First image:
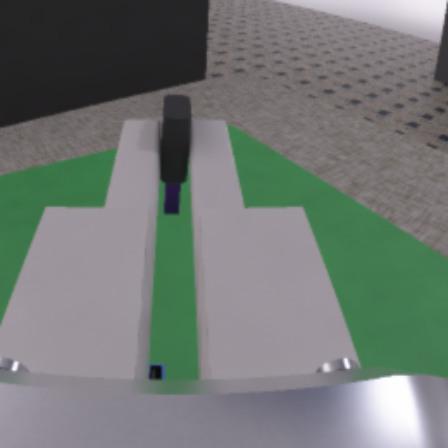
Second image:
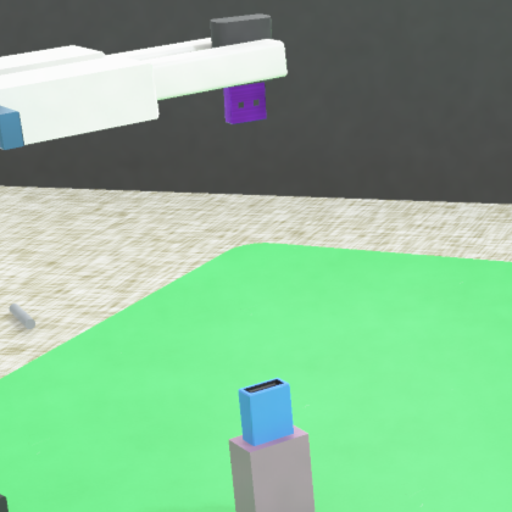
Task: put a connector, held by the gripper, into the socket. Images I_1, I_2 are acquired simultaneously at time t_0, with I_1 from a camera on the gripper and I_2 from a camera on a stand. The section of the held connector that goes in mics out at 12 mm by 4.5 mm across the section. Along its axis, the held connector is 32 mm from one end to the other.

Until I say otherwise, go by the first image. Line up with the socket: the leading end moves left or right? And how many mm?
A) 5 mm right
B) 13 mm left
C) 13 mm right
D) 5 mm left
D
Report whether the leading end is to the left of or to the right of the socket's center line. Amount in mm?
Right, 5 mm
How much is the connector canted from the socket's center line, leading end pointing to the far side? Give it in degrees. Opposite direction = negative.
-1
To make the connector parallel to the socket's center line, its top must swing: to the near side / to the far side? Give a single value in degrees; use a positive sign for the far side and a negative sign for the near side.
-1
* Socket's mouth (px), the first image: (155, 377)
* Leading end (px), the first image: (171, 204)
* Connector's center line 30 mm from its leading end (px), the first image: (176, 111)
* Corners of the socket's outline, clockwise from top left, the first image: (149, 365), (162, 365), (161, 389), (148, 389)
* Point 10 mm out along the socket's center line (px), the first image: (155, 363)
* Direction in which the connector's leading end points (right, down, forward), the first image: [-0.06, 0.92, 0.39]
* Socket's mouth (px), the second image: (263, 386)
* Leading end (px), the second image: (246, 120)
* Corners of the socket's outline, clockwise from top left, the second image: (242, 389), (276, 378), (284, 383), (250, 393)
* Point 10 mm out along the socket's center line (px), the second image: (261, 357)
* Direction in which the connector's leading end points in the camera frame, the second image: [-0.01, 0.95, 0.31]
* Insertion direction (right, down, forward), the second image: [0.03, 0.95, 0.30]
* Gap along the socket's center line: 90 mm
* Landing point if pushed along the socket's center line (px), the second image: (271, 390)
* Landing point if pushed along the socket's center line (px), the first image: (168, 378)
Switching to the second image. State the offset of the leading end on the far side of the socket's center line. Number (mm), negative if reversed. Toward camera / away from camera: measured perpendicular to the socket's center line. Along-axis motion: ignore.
-5
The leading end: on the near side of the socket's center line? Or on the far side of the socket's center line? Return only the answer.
Near side
